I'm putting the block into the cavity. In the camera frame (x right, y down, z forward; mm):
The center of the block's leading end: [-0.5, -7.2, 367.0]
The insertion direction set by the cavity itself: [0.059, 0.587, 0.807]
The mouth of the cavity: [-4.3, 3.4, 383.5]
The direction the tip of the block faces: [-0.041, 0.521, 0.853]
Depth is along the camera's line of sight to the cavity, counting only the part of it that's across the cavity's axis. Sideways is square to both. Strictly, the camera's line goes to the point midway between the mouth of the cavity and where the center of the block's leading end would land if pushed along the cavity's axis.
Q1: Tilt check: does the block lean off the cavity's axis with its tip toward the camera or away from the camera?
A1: away

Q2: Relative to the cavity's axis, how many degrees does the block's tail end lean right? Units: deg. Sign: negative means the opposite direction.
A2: +5.3

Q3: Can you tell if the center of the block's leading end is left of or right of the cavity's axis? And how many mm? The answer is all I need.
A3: right, 4.8 mm

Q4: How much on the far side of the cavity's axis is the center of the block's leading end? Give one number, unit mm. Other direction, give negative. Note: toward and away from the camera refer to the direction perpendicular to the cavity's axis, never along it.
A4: -1.5
